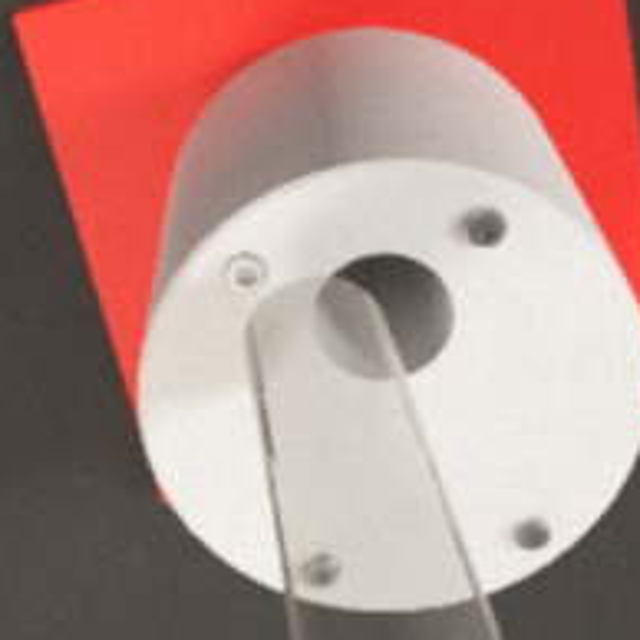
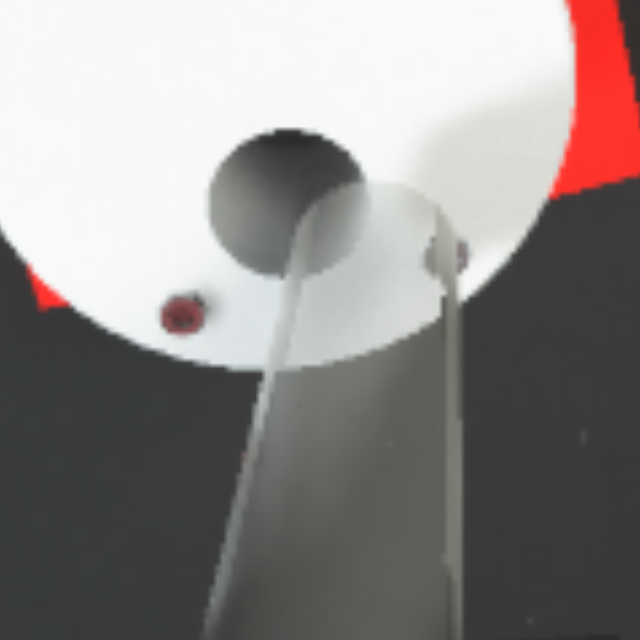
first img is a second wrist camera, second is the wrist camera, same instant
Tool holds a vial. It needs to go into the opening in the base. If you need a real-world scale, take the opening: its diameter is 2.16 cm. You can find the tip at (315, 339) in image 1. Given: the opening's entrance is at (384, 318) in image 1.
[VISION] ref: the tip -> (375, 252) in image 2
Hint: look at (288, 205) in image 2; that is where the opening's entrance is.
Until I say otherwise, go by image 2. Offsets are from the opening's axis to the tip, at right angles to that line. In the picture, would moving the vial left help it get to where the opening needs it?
Yes
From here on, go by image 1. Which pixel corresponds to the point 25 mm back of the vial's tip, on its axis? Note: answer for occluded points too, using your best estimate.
(337, 424)
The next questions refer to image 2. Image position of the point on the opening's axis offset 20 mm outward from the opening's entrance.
(288, 265)
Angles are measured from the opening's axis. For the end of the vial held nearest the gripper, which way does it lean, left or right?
left
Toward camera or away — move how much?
2.8 mm toward the camera.
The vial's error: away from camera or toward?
Away from the camera.
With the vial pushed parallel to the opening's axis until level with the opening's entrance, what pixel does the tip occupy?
(370, 217)
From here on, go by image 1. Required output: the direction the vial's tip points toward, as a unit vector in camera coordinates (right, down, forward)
[-0.10, -0.63, 0.77]
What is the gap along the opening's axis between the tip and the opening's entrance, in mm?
11.8
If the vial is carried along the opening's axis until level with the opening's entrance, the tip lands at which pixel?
(312, 304)
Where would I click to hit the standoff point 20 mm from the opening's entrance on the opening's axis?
(394, 379)
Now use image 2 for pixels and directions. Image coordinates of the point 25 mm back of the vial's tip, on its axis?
(366, 341)
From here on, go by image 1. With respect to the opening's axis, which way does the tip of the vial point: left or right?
left
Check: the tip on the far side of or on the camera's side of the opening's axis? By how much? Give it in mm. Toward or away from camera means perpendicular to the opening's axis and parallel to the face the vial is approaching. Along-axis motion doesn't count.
3.5 mm to the camera's side
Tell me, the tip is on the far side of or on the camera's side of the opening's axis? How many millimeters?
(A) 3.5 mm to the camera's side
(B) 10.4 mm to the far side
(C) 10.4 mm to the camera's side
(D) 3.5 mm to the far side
A
